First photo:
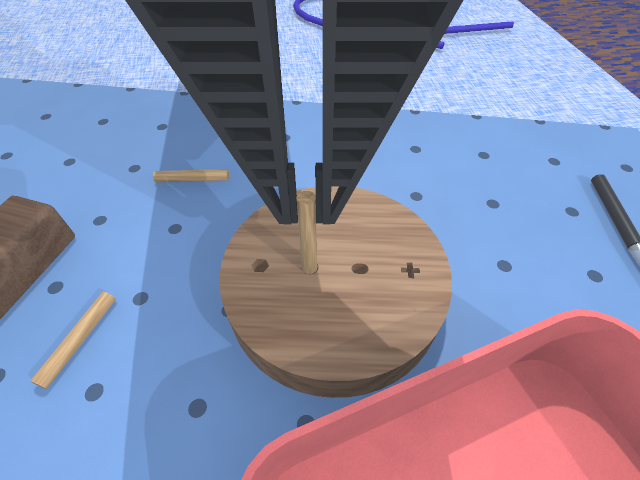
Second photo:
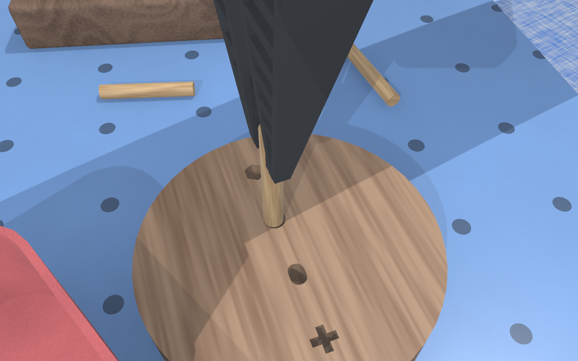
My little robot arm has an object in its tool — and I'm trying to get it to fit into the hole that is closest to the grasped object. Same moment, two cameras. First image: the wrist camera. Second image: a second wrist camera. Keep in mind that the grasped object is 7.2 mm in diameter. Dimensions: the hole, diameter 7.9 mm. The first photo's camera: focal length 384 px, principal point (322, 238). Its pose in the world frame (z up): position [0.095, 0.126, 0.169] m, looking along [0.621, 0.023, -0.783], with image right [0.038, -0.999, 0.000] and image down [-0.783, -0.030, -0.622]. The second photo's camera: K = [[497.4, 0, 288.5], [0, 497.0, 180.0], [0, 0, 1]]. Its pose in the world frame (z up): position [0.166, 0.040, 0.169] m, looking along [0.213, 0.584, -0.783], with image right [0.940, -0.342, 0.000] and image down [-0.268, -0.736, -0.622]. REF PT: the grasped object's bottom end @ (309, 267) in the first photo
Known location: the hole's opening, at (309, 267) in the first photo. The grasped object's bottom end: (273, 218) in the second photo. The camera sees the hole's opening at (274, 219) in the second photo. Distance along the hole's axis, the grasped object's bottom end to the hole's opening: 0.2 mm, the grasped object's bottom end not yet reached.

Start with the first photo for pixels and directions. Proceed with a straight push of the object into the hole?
Yes. It's lined up and straight, so guide it straight in.

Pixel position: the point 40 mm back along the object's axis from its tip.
(306, 208)

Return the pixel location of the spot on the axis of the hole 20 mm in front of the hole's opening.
(308, 240)

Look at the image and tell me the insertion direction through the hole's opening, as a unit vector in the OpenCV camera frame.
[0.00, 0.62, 0.78]

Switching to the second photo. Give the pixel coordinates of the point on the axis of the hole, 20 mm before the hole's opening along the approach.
(273, 184)

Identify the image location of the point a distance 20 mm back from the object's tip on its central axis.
(272, 184)

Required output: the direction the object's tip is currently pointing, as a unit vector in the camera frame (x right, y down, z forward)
[-0.01, 0.63, 0.78]

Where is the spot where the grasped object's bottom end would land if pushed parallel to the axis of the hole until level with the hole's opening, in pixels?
(273, 219)

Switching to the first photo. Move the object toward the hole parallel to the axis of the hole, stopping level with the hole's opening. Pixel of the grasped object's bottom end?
(309, 267)
